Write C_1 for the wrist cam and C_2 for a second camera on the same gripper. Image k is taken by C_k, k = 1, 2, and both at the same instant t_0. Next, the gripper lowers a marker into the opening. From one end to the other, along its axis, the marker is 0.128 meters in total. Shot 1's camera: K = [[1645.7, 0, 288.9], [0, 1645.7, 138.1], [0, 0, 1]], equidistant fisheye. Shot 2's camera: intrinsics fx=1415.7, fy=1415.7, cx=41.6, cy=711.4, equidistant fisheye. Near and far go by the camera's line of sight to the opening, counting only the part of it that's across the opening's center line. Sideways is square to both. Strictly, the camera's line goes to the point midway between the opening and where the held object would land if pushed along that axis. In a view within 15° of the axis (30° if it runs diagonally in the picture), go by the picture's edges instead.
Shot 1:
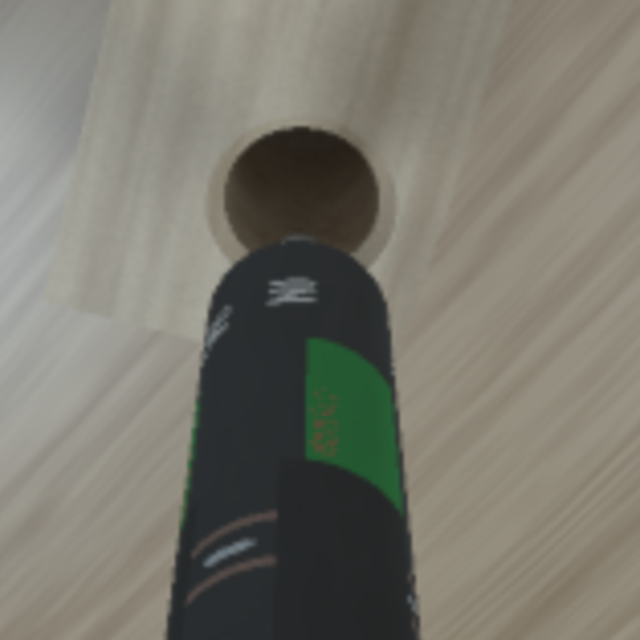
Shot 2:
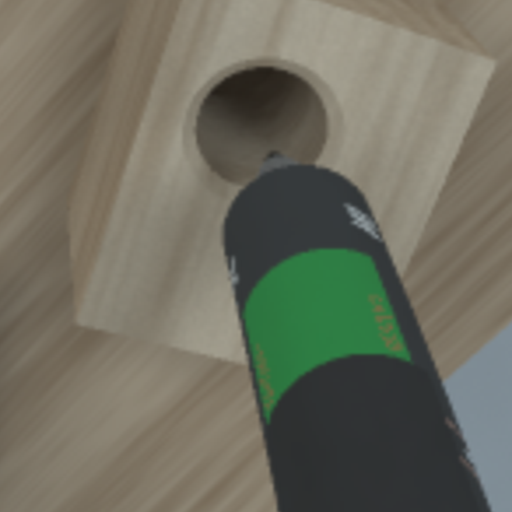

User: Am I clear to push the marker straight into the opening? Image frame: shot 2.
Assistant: Yes. It's lined up and straight, so guide it straight in.
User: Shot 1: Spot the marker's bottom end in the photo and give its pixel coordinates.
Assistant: (299, 237)
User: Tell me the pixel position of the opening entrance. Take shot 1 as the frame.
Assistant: (301, 206)
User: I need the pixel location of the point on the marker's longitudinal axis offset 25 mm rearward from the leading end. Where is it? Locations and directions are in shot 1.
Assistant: (298, 333)
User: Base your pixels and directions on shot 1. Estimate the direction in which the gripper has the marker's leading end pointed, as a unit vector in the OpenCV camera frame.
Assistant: [0.01, -0.33, 0.94]
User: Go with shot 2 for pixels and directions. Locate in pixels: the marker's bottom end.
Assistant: (273, 157)
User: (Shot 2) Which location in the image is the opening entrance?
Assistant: (264, 133)
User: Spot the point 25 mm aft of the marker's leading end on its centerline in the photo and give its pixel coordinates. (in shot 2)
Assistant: (301, 241)
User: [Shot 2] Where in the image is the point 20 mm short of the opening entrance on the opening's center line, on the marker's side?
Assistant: (287, 191)
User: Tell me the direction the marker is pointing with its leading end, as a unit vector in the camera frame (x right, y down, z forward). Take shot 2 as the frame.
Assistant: [0.01, -0.72, 0.70]
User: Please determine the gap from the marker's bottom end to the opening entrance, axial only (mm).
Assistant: 8.8
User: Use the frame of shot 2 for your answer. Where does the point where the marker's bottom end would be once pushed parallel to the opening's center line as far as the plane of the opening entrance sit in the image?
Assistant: (263, 133)
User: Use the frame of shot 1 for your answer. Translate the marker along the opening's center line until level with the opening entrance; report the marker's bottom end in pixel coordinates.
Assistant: (301, 207)
